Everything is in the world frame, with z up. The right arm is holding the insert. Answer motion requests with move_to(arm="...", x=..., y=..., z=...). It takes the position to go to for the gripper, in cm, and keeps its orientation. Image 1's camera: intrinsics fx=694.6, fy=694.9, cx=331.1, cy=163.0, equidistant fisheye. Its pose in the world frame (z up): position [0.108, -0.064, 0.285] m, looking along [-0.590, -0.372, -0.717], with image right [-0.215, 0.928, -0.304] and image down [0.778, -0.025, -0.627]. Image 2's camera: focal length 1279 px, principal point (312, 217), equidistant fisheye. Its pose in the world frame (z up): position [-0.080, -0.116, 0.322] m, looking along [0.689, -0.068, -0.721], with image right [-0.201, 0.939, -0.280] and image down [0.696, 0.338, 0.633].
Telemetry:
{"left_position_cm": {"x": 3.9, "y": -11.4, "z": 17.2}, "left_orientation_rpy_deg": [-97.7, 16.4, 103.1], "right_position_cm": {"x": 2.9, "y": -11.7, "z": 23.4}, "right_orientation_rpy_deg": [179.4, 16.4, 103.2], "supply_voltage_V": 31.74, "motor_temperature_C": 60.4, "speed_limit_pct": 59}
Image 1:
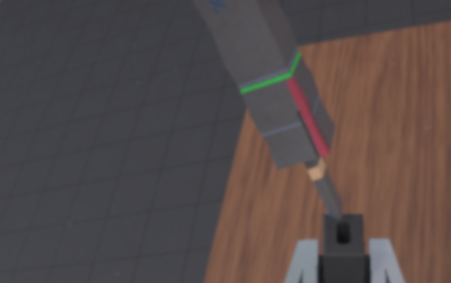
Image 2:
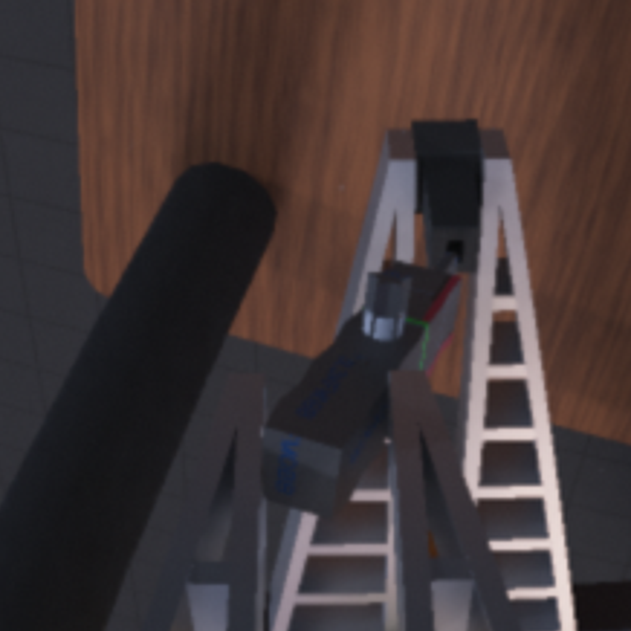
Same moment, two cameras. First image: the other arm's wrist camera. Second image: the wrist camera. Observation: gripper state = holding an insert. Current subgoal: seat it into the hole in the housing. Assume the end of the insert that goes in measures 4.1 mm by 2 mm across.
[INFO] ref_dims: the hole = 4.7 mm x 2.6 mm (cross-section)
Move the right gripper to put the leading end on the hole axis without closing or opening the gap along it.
move_to(arm="right", x=3.0, y=-11.6, z=23.4)
